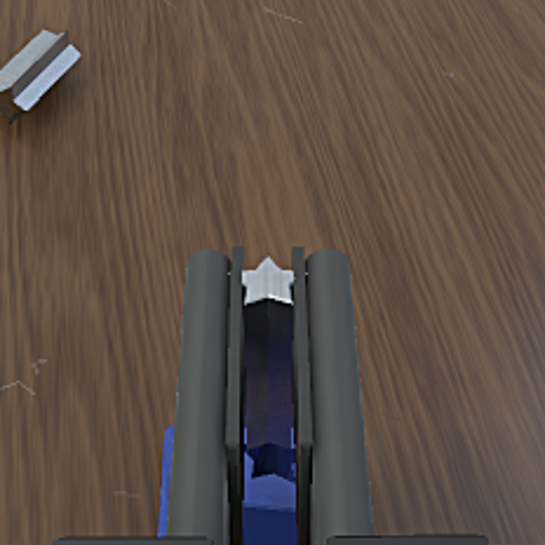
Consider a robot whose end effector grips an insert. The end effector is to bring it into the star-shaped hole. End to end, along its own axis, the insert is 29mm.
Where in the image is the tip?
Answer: (269, 428)
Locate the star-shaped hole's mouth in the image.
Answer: (272, 457)
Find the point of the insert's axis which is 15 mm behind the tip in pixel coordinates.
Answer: (268, 356)
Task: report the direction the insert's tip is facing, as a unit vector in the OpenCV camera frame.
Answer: [0.01, 0.73, 0.69]
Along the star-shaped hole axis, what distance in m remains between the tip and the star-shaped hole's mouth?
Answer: 0.0088 m
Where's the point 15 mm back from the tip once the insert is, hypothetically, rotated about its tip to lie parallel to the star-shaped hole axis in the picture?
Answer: (290, 358)
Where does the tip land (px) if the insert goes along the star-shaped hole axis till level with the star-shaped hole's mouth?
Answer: (258, 465)
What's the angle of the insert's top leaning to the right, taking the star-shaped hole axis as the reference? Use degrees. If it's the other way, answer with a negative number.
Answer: -11
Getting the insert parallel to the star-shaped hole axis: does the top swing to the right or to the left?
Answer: Right
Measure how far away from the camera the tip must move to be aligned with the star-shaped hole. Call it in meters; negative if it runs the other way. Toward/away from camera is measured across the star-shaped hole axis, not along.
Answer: 0.0024
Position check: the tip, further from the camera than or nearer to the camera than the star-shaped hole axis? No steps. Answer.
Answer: Nearer
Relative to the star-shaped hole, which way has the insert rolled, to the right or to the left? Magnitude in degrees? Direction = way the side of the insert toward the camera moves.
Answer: Left, 1 degree
